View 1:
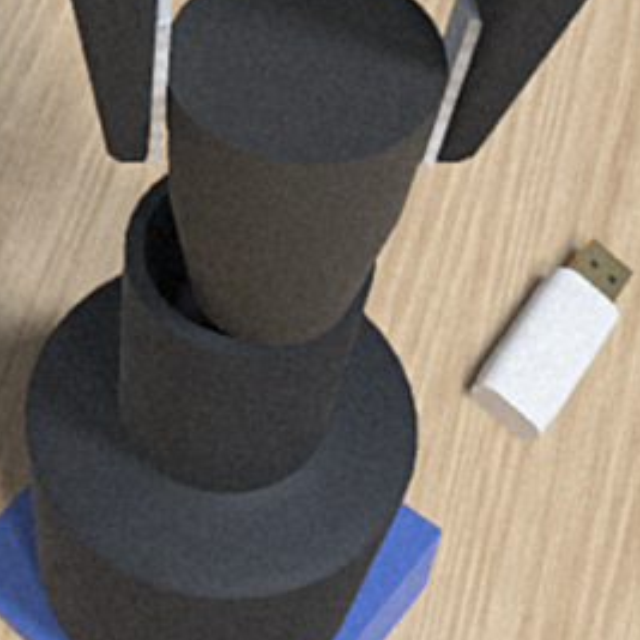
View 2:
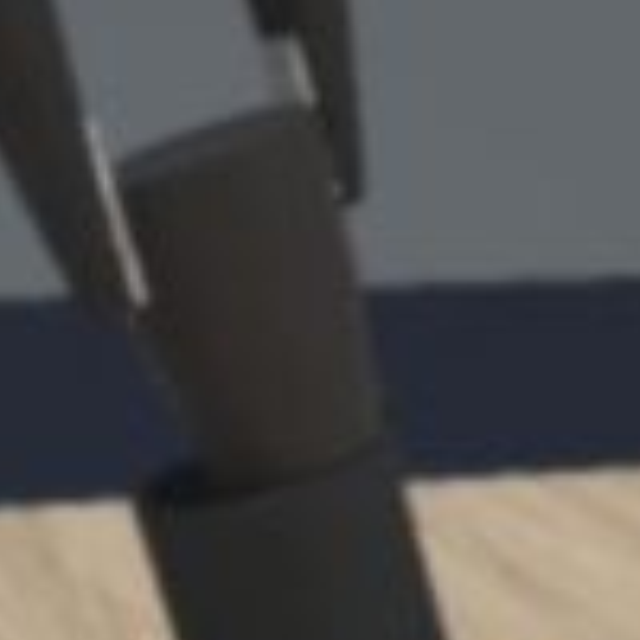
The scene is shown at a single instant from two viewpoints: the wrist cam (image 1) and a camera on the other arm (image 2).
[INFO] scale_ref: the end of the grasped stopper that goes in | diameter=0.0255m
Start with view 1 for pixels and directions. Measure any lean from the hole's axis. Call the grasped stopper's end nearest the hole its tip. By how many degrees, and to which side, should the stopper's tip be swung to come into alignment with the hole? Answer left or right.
2 degrees, left
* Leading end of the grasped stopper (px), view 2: (297, 453)
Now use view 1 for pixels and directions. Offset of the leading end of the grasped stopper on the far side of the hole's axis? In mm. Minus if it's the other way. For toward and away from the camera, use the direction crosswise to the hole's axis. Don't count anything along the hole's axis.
-4.1
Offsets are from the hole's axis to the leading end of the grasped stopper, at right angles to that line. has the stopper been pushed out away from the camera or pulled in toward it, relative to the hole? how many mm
pulled in toward the camera, 4.1 mm
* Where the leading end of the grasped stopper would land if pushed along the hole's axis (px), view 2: (298, 457)
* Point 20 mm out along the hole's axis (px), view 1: (268, 139)
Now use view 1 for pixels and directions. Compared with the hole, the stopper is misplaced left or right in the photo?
Right
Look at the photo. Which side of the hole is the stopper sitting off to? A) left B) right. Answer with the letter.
B
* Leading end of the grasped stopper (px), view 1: (272, 278)
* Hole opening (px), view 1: (249, 249)
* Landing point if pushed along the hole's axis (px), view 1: (271, 281)
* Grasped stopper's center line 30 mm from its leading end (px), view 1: (298, 100)
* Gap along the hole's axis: 0.5 mm
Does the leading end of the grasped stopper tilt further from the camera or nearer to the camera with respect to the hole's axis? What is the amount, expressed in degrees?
Nearer, 1°
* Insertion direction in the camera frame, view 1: [0.00, 0.48, 0.88]
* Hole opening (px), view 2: (258, 463)
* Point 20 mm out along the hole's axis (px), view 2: (207, 296)
